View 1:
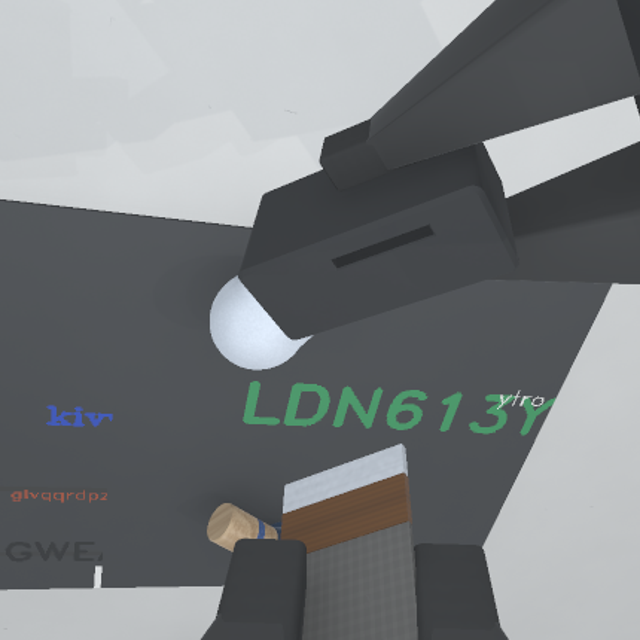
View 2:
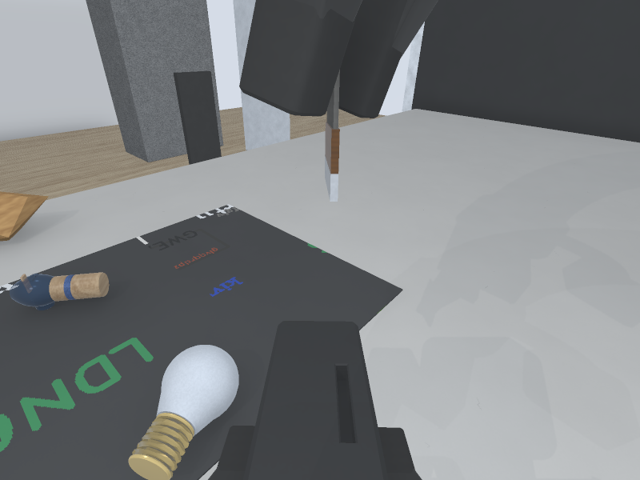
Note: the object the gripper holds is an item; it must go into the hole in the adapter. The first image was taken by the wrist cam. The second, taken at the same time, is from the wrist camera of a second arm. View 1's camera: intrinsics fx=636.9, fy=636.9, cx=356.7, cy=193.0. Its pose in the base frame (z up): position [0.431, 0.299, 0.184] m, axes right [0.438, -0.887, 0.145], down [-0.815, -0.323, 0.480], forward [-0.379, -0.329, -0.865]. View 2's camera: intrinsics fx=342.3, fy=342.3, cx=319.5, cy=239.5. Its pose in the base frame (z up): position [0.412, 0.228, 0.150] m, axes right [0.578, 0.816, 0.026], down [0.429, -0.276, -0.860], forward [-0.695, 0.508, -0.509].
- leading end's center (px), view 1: (343, 467)
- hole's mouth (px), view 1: (381, 248)
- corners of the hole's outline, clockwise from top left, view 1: (330, 260), (428, 225), (434, 235), (336, 269)
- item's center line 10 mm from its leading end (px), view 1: (343, 543)
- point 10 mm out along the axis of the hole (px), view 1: (379, 289)
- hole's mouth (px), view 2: (344, 397)
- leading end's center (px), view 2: (330, 187)
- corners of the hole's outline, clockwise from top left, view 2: (335, 364), (346, 364), (355, 441), (341, 441)
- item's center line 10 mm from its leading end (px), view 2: (331, 124)
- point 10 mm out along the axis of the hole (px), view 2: (346, 350)
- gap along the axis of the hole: 38 mm
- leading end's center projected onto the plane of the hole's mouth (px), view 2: (326, 375)
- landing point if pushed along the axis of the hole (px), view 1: (359, 271)
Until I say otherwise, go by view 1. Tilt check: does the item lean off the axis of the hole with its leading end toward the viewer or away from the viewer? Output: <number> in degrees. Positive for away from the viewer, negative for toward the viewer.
2
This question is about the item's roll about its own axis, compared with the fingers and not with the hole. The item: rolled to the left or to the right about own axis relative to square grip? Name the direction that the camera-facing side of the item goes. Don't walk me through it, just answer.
left
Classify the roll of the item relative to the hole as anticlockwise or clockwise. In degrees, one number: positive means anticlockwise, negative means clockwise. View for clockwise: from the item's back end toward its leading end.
2
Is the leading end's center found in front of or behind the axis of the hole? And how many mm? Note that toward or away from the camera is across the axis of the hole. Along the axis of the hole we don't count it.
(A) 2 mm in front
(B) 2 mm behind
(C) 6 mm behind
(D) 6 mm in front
C
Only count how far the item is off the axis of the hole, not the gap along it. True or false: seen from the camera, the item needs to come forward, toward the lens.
True
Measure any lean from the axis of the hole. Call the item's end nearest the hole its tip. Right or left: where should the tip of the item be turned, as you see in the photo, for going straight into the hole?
right
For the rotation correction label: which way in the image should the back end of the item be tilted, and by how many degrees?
Left, 5°
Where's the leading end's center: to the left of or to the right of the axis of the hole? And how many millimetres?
left, 4 mm
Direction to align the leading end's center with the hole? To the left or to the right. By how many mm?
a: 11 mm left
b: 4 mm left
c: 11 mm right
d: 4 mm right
d
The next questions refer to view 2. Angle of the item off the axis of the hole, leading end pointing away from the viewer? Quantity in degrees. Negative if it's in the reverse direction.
5
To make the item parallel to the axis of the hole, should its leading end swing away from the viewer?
no
